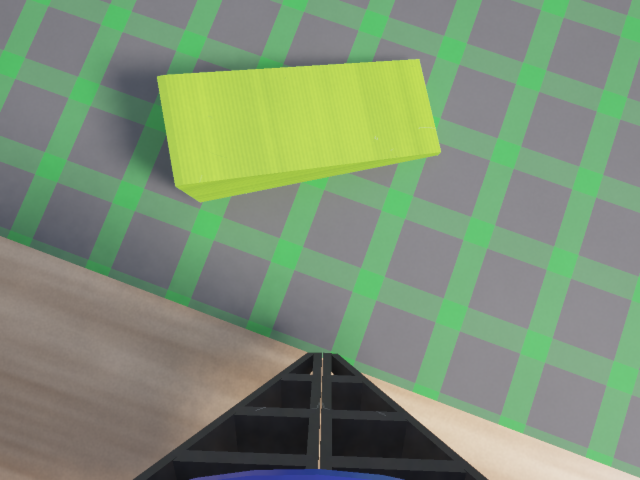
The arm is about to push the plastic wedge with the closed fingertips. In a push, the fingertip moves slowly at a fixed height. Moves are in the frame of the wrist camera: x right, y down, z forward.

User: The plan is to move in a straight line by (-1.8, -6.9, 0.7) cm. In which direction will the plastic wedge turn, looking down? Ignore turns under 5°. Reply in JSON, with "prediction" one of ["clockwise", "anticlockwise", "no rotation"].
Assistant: {"prediction": "clockwise"}
